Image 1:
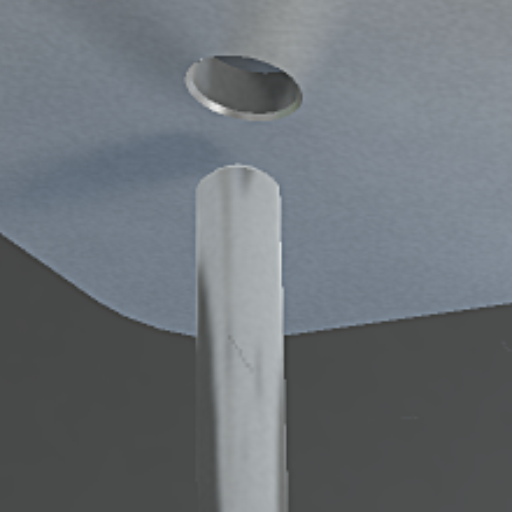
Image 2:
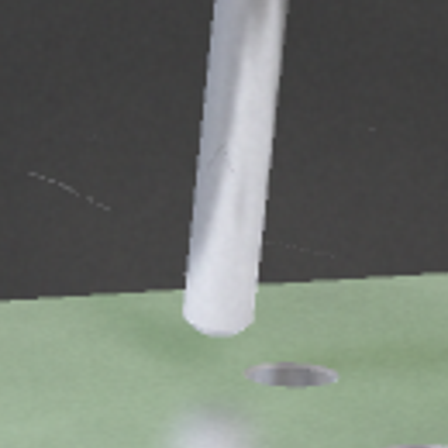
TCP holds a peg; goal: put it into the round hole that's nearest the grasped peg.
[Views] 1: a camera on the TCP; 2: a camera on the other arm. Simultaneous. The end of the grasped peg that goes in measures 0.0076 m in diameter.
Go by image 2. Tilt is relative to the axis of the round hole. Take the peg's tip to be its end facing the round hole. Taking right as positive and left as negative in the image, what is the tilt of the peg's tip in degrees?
-4°
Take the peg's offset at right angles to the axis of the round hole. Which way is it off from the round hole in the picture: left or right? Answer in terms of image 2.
Left
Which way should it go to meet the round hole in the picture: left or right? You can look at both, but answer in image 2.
Right
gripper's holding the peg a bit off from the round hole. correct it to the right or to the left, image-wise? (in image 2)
to the right
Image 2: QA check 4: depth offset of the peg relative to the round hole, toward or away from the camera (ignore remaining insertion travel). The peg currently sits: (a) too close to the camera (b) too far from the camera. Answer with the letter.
b
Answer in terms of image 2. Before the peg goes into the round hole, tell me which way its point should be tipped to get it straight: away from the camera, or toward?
Toward
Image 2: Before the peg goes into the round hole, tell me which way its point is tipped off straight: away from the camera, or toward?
Away
